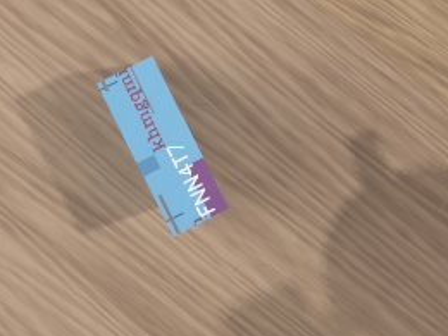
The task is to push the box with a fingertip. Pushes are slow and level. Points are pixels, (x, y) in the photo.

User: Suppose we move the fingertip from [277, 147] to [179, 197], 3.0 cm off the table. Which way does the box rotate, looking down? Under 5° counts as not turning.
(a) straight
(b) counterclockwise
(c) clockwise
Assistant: c
